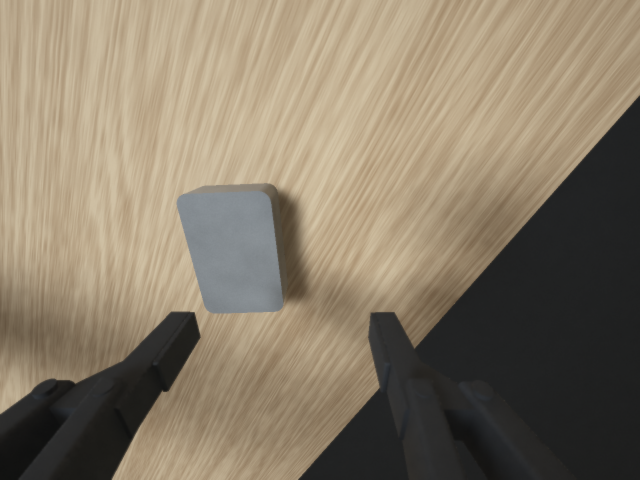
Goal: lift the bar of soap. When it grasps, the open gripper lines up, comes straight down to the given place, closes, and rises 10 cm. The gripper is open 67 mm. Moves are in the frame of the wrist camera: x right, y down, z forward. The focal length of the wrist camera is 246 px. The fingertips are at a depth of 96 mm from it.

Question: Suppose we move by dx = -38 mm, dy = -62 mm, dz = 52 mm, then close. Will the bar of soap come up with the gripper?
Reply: Yes

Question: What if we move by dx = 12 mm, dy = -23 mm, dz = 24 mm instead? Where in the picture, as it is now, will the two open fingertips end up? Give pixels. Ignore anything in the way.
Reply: (247, 260) and (383, 261)

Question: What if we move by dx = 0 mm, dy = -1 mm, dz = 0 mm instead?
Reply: (198, 321) and (369, 322)

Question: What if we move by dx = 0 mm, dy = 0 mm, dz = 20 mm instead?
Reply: (219, 309) and (360, 310)

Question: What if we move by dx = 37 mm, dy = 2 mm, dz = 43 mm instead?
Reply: (301, 301) and (419, 301)
